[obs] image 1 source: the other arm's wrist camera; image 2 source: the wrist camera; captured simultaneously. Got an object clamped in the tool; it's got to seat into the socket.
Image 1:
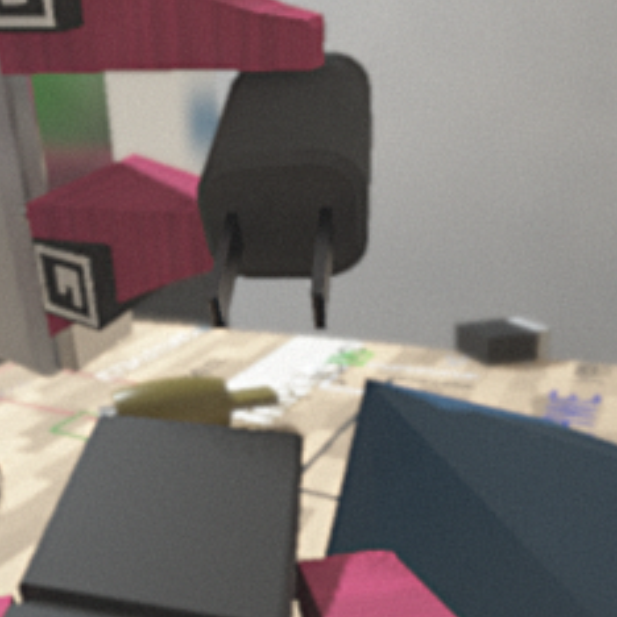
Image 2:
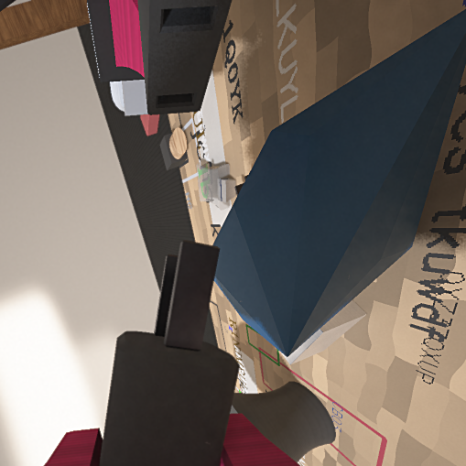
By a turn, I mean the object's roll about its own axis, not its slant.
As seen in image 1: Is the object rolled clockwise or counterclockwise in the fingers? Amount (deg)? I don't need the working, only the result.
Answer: 5 degrees counterclockwise

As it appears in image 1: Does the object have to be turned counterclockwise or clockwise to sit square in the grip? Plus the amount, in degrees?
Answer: 5 degrees clockwise
